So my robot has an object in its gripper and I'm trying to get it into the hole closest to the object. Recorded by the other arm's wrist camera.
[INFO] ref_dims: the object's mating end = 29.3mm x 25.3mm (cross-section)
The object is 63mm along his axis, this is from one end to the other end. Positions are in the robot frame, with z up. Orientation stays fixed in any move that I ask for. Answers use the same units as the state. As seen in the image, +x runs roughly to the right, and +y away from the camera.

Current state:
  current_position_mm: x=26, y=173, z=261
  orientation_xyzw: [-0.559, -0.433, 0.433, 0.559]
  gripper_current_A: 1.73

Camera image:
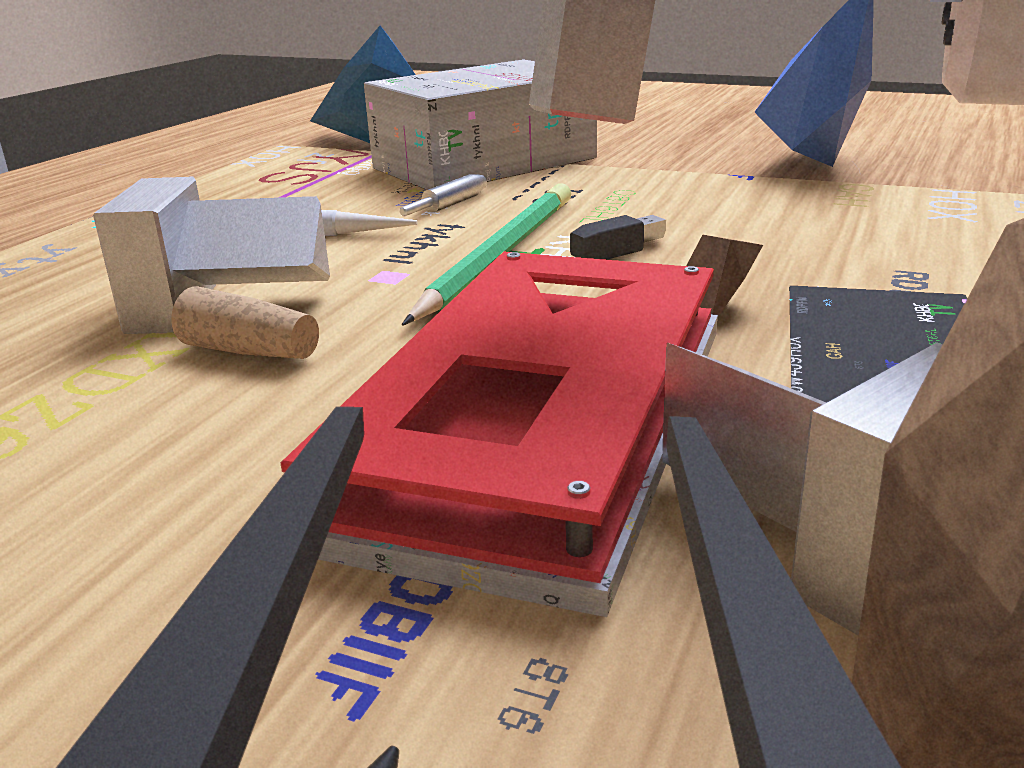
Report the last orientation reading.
[-0.559, -0.433, 0.433, 0.559]
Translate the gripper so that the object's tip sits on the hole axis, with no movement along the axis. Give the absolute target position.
x=26, y=173, z=261
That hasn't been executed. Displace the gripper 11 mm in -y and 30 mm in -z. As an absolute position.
x=26, y=162, z=231
